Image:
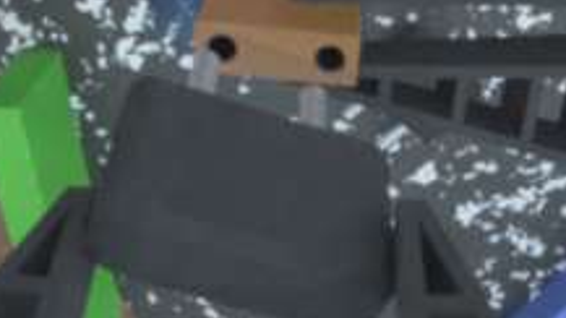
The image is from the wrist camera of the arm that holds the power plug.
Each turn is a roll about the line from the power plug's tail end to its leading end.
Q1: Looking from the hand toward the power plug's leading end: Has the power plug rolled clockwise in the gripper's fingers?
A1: Yes

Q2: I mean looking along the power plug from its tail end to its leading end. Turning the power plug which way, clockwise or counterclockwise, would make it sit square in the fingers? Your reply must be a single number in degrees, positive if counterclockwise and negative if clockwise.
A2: +20

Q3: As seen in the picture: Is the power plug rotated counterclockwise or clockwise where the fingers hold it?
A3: Clockwise

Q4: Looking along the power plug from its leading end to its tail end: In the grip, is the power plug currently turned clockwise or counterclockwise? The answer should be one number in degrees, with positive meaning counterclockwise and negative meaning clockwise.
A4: +20
